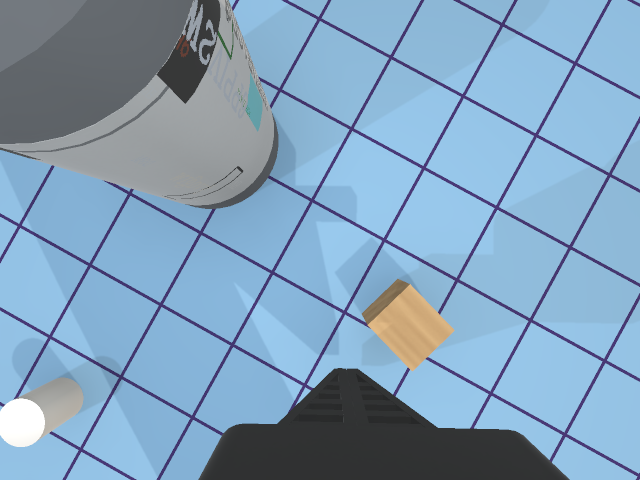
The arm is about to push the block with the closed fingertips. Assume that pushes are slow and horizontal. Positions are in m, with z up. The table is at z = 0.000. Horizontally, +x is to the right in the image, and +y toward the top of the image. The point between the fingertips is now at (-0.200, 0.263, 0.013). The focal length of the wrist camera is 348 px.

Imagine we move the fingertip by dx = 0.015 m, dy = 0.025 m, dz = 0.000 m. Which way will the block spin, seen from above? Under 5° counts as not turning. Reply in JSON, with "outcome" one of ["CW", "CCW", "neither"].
{"outcome": "CW"}
